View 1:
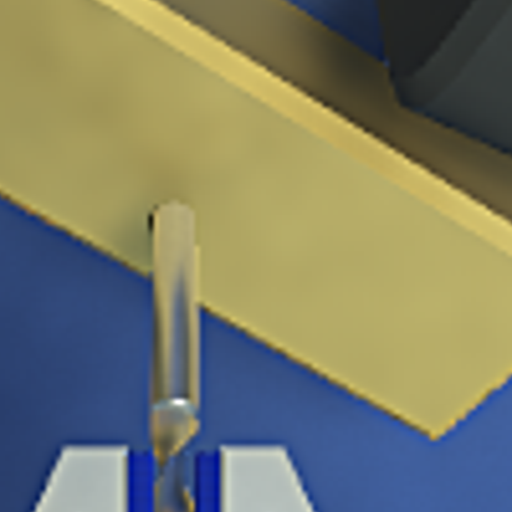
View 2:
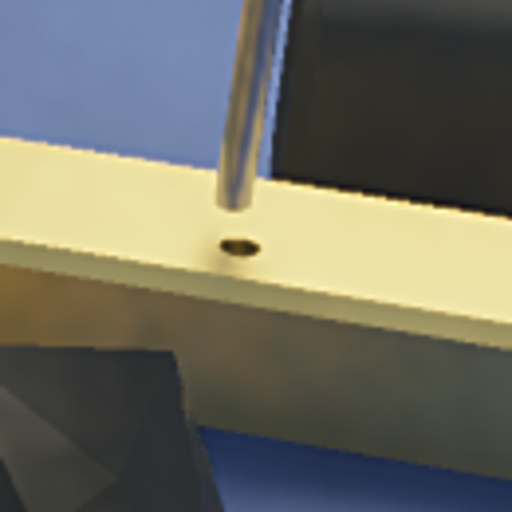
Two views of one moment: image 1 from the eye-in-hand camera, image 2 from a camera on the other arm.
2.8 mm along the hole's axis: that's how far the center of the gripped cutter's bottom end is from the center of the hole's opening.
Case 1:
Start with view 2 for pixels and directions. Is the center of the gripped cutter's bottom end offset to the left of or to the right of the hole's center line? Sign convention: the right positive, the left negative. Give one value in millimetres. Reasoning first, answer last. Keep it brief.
Leading end at [232, 205], hole at [240, 247]
Gap along the axis ≈ 2.8 mm
Pushed straight in, it lands at [228, 233]
Its miss has a component of 13.7 px to the left
Scale that way ≈ 10.76 px/mm
Offset = 13.7 / 10.76 = 1.3 mm
Answer: -1.3

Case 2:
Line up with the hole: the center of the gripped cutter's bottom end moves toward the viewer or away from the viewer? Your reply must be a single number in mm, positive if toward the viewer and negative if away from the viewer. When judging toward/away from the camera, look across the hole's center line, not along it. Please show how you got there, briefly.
View 2: leading end at [232, 205], hole at [240, 247]
View 1: leading end at [174, 216], hole at [171, 221]
Let g be the gap along the axis, d the offset away from view 2's camera, and s the offset to the right in view 2
s ≈ -1.3 mm
In view 2 it looks 3.7 mm out along the axis: 0.89 g + 0.45 d = 3.7
In view 1 it looks -0.5 mm out along the axis: 0.63 g - 0.66 d + 0.4 s = -0.5
Solving: g = 2.8 mm, d = 2.7 mm
Answer: +2.7

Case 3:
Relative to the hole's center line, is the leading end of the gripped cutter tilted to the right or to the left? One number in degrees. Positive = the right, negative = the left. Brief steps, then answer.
Leading end at [232, 205]
10 mm back along its center line: [247, 105]
If it were straight, that would be at [245, 104]
The difference has a component of 1.3 px to the right
At about 11.02 px/mm, that's 1.3 / 11.02 = 0.1 mm
Its back end leans asin(0.1 / 10) = 1° that way, so its leading end points to the left
Answer: -1
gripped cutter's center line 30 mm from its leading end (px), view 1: [174, 486]
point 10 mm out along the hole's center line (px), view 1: [170, 299]
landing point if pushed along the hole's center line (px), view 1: [174, 195]

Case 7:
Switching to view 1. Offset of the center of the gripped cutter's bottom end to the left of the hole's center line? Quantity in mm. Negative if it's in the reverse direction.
-0.3
